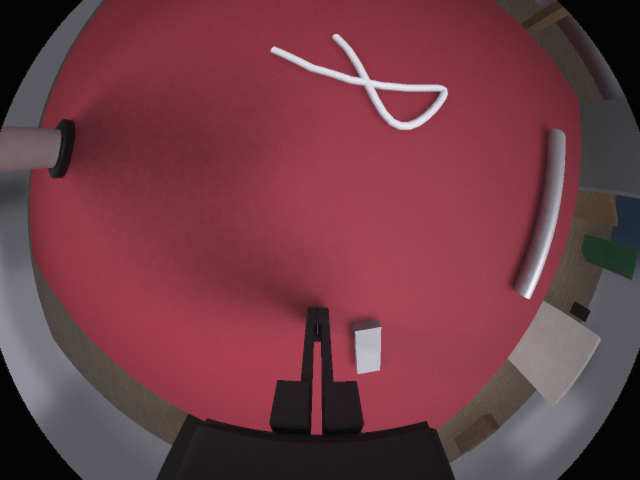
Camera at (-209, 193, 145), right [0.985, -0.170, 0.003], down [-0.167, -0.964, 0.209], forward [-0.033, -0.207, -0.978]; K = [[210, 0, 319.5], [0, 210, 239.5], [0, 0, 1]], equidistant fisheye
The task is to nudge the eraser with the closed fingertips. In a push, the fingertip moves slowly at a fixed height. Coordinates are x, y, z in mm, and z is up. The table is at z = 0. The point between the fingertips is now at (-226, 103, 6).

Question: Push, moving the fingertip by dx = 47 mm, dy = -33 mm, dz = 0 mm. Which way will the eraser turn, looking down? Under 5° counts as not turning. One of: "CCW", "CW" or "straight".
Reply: CW
